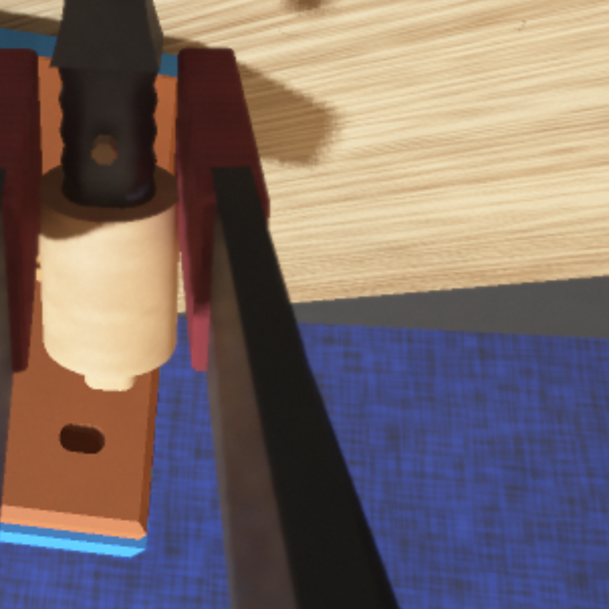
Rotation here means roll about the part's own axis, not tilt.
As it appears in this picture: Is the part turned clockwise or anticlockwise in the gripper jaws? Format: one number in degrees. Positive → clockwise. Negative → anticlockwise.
6
